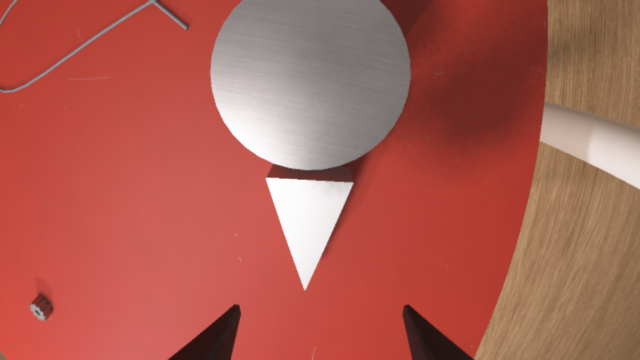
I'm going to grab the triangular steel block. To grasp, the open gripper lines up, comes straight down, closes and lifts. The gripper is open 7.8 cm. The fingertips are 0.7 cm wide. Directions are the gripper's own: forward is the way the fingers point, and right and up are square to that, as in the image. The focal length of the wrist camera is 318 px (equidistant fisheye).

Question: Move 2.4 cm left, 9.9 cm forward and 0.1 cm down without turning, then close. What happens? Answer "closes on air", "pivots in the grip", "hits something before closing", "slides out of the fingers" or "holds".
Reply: holds
